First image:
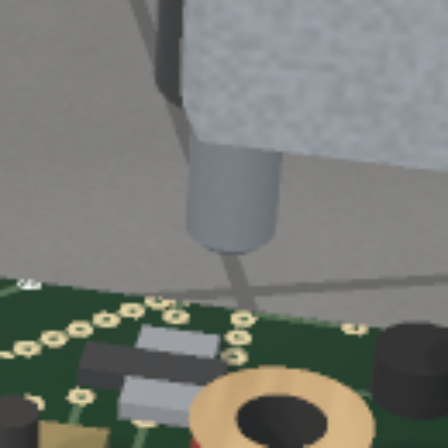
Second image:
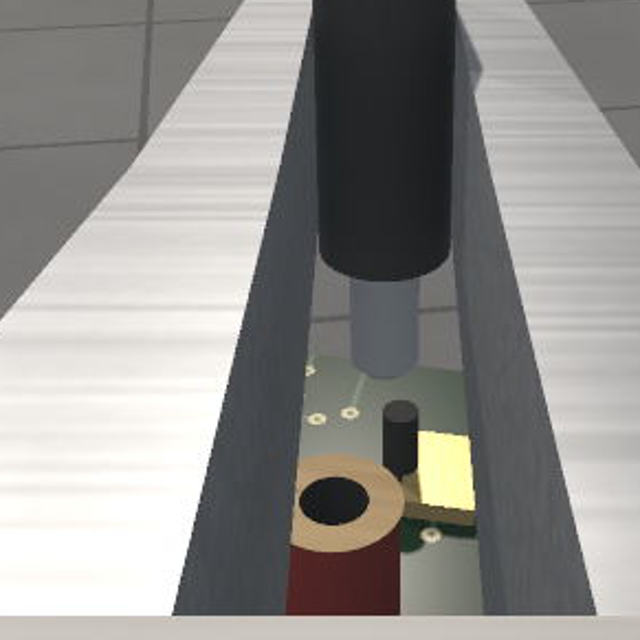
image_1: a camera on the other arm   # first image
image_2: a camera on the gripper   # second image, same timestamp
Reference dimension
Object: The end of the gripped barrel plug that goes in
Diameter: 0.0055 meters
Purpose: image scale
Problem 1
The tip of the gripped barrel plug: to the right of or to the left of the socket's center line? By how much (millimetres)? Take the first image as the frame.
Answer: Left, 4.0 mm
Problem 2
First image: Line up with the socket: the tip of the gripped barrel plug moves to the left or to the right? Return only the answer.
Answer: Right
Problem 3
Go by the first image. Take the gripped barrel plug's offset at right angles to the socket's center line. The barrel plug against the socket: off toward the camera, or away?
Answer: away
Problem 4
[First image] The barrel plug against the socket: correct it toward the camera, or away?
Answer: toward the camera
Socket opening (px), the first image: (281, 421)
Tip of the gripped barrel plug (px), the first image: (229, 237)
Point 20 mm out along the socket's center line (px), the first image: (306, 142)
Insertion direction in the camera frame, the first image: [-0.06, 0.81, 0.58]
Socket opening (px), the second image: (334, 500)
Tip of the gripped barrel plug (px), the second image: (384, 365)
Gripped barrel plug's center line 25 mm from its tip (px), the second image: (384, 79)
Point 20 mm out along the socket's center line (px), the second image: (329, 291)
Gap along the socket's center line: 10.7 mm
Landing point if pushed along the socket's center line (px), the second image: (384, 470)
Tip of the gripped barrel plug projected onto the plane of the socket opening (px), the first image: (219, 381)
